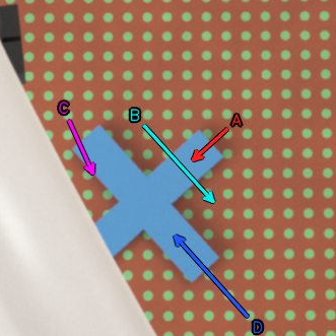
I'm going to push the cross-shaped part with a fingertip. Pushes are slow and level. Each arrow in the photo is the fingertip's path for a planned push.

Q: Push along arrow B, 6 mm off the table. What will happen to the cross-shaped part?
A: It slides, and turns clockwise by about 40° (seen from above).
